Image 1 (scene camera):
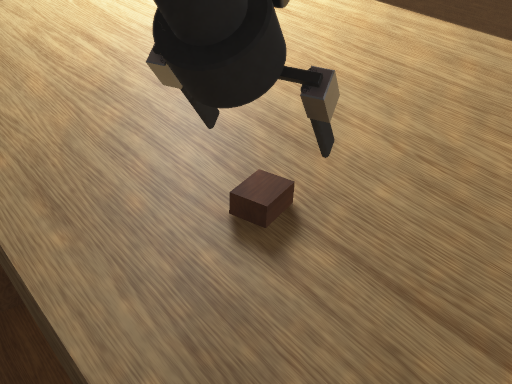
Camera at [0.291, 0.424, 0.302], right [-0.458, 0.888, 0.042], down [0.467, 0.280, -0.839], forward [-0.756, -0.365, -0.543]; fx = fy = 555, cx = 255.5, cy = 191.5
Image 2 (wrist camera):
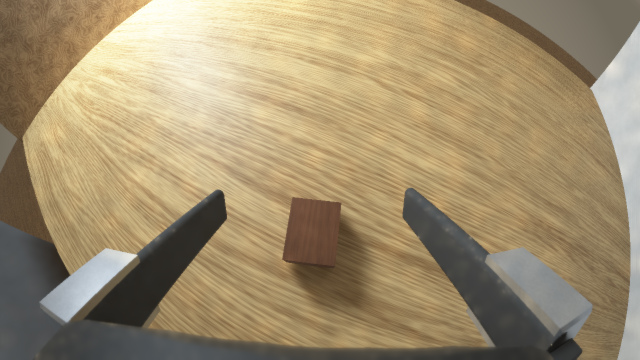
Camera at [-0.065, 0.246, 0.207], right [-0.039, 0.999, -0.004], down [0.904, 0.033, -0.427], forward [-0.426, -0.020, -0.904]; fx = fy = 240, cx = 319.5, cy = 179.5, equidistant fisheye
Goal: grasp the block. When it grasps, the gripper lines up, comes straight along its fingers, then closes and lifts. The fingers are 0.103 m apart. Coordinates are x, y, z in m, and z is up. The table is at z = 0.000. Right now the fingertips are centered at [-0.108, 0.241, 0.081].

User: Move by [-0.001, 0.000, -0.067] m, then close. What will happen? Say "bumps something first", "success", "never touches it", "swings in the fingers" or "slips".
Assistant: success

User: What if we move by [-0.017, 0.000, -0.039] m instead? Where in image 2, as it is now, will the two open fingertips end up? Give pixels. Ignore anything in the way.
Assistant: [248, 201] and [385, 200]

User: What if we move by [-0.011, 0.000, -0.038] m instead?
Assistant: [246, 208] and [386, 207]

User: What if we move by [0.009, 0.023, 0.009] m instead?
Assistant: [256, 219] and [446, 214]
